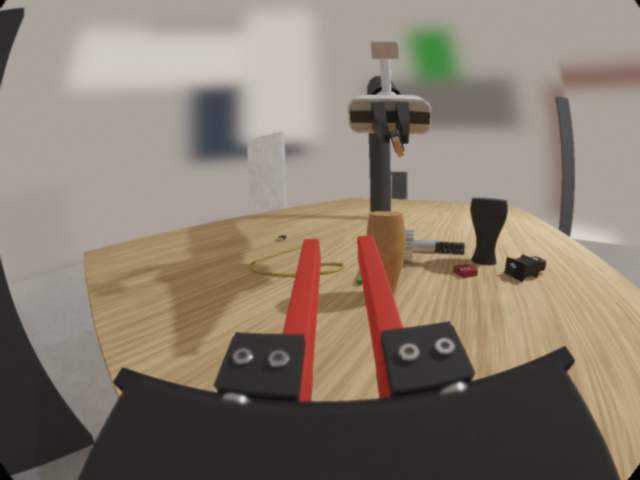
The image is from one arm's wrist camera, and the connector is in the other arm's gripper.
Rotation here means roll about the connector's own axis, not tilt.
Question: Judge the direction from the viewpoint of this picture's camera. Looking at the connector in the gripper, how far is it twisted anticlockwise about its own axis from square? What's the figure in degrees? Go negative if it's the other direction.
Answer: 19
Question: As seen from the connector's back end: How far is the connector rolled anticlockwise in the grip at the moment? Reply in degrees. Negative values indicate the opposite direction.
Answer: -19
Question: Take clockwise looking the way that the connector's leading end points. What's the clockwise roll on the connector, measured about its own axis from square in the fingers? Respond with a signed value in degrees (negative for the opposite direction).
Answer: 19
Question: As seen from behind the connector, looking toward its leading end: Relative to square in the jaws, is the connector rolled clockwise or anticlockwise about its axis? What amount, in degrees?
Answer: clockwise, 19°
